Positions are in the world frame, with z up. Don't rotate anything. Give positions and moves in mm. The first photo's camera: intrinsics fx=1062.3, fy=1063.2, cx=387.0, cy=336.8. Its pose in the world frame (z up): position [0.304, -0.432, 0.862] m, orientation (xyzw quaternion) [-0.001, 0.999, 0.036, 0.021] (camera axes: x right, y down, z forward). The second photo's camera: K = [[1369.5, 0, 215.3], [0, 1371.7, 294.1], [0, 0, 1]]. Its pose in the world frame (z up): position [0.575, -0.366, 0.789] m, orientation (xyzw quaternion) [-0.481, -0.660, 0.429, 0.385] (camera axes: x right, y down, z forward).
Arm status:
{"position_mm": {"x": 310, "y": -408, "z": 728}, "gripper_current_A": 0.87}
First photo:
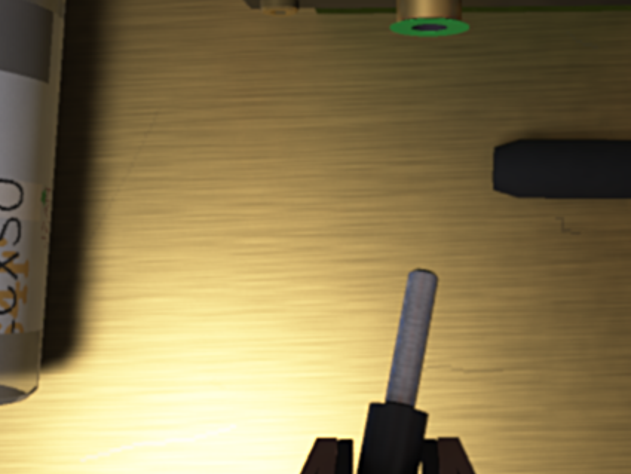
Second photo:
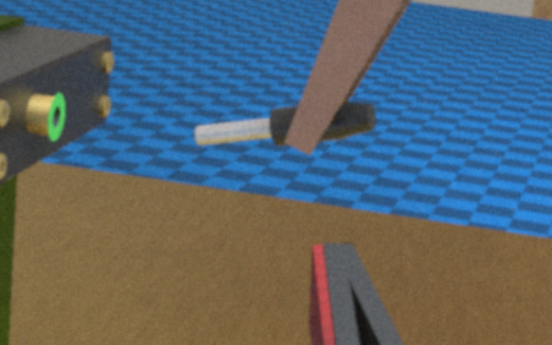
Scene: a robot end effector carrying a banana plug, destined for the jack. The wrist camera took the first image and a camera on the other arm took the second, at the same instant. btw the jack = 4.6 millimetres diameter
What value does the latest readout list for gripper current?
0.87 A
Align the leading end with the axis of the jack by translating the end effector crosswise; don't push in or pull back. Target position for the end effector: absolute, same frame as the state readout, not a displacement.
{"x": 309, "y": -408, "z": 727}
